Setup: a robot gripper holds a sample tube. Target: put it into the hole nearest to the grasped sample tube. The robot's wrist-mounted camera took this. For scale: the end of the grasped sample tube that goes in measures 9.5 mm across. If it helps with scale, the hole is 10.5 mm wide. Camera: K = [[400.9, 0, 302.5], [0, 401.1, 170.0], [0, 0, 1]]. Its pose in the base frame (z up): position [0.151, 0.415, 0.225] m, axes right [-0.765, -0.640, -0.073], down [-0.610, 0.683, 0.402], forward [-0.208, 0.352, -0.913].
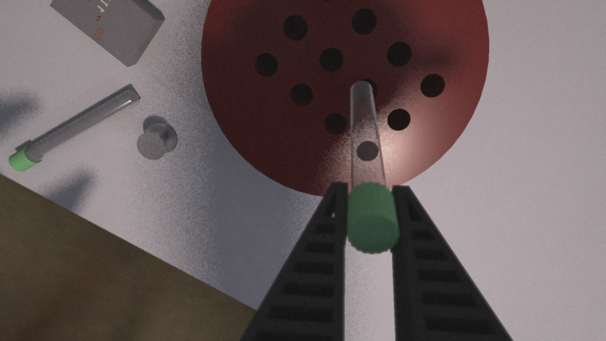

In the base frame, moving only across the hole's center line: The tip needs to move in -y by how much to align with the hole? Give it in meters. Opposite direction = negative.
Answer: 0.0003
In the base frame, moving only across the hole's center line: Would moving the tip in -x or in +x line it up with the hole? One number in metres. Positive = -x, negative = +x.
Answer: 0.0033
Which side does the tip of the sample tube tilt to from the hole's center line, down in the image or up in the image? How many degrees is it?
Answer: up, 8°
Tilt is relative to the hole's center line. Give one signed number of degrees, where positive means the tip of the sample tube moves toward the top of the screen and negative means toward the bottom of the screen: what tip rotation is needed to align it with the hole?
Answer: -8
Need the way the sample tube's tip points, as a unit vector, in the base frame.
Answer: [0.07, -0.12, -0.99]
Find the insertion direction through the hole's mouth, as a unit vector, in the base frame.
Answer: [0.00, 0.00, -1.00]
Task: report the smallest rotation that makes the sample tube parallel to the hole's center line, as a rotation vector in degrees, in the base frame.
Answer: [7, 4, 0]
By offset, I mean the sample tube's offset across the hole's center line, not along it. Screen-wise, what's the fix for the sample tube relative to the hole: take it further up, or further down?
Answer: Take it further down on the screen.
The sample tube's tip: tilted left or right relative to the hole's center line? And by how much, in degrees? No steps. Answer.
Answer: right, 1°
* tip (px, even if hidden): (361, 90)
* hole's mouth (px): (365, 90)
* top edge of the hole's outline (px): (366, 78)
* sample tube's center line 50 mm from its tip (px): (365, 146)
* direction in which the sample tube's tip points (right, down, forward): [0.09, -0.52, 0.85]
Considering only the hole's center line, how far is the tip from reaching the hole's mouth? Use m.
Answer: Hard to tell from nearly end-on: roughly 0.0010 to 0.0200 m. A side view would settle it.
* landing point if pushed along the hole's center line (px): (360, 86)
